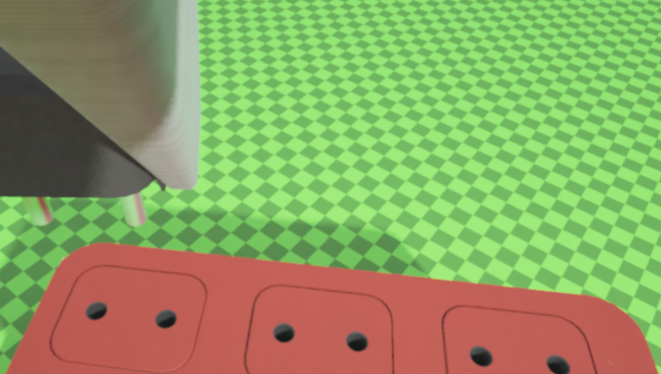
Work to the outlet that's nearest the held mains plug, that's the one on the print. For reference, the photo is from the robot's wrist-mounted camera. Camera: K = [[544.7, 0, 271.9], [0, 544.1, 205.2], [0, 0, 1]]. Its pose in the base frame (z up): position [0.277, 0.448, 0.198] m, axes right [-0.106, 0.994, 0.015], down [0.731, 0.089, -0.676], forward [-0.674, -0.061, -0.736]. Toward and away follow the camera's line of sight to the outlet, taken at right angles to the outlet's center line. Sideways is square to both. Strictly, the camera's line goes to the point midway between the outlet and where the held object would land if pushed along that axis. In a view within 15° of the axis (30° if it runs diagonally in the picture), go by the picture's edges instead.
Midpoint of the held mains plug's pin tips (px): (90, 219)
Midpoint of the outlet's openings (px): (131, 314)
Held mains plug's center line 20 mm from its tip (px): (64, 145)
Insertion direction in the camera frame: [-0.02, 0.68, 0.74]
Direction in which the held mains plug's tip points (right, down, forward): [-0.02, 0.68, 0.74]
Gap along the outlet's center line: 42 mm
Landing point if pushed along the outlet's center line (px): (127, 325)
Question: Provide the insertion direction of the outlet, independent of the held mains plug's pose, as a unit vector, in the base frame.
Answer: [0.00, 0.00, -1.00]
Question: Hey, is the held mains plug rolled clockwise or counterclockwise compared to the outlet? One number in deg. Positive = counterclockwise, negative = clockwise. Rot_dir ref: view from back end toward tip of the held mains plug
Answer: +7
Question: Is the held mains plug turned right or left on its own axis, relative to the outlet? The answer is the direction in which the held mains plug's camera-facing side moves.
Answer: Right
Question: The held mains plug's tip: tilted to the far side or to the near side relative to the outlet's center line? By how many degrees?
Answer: 0°
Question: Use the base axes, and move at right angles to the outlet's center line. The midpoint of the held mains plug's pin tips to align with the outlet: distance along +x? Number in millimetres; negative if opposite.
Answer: -3
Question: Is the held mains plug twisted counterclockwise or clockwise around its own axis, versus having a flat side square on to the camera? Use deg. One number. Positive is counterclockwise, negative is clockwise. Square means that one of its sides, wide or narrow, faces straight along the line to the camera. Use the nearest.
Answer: -26
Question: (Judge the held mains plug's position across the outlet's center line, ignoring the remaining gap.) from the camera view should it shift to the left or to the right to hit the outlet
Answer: to the right
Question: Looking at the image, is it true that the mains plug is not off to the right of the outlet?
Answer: Yes
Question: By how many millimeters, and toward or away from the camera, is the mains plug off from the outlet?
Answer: 3 mm toward the camera.
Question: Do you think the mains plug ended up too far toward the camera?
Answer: Yes
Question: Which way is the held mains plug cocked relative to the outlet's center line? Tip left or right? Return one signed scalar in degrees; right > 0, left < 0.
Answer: 0
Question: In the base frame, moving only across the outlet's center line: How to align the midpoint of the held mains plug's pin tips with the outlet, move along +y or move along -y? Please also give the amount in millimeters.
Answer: 0 mm
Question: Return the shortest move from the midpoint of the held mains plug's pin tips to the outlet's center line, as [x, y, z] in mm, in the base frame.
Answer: [-3.3, 0.0, 0.0]
